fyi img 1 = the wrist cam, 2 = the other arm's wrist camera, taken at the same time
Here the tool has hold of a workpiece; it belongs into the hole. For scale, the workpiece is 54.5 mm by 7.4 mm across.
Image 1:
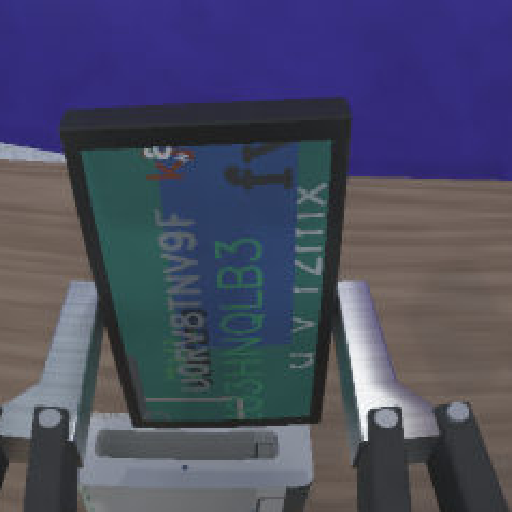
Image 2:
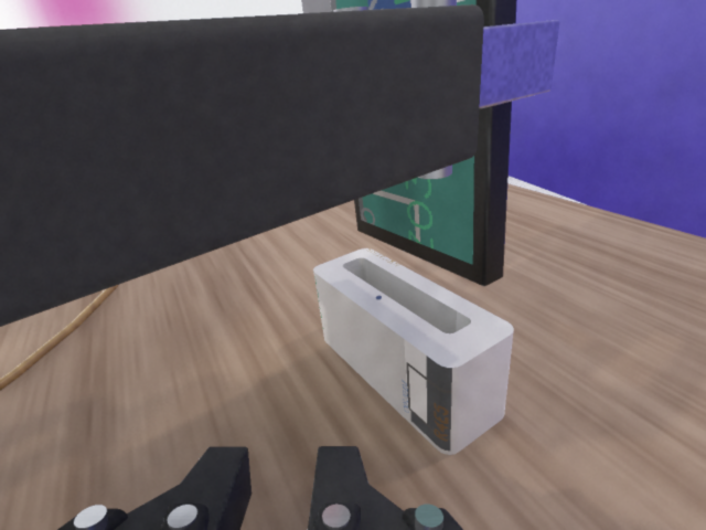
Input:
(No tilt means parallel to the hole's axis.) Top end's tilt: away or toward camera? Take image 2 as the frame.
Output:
away
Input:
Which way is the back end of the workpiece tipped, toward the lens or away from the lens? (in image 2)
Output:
Away from the lens
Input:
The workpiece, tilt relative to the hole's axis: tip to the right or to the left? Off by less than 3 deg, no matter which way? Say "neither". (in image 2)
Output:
neither
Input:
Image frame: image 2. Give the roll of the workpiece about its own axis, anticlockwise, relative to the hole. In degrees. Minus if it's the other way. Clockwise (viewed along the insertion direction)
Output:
0
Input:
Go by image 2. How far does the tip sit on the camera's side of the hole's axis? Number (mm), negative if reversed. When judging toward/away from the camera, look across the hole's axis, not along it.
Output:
11
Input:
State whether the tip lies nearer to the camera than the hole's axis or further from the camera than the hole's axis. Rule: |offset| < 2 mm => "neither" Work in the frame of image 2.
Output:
Nearer
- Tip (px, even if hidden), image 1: (226, 418)
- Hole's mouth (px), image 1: (186, 445)
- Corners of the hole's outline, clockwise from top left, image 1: (97, 429), (277, 430), (278, 458), (93, 456)
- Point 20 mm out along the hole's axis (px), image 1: (183, 413)
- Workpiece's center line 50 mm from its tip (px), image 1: (218, 309)
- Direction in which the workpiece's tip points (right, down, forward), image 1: [0.07, 0.84, 0.54]
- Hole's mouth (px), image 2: (397, 289)
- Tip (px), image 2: (418, 250)
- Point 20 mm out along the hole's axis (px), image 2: (395, 235)
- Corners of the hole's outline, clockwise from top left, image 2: (339, 265), (362, 256), (474, 321), (448, 336)
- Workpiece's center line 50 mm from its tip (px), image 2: (409, 60)
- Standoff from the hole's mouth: 20 mm
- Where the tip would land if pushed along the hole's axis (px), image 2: (420, 306)
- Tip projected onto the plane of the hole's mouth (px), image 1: (226, 449)
